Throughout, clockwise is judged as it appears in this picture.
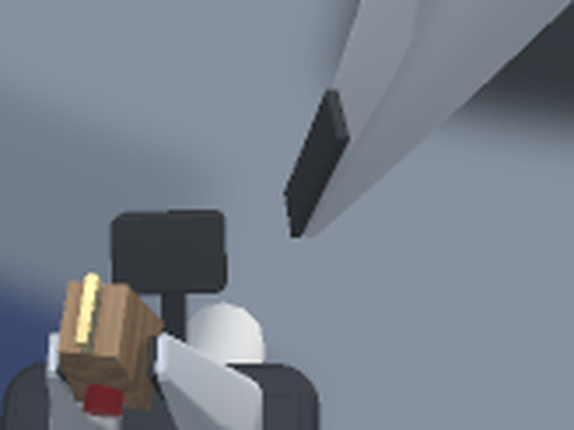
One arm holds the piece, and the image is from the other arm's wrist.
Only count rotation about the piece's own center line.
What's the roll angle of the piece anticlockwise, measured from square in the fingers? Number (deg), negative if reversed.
-5
